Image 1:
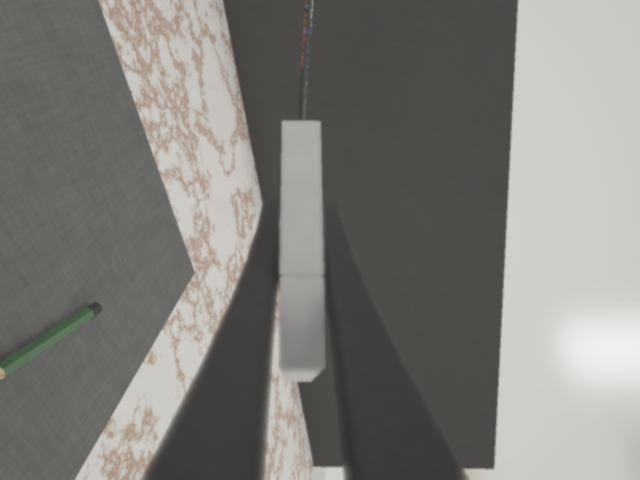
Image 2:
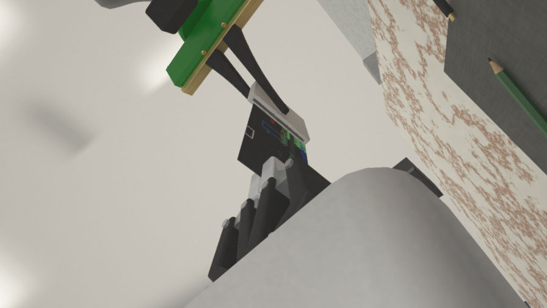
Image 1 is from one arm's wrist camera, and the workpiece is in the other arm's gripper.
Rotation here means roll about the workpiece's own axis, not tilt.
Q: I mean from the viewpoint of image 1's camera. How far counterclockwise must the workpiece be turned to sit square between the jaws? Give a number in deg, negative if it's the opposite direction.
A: 0.0
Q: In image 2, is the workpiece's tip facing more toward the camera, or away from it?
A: away
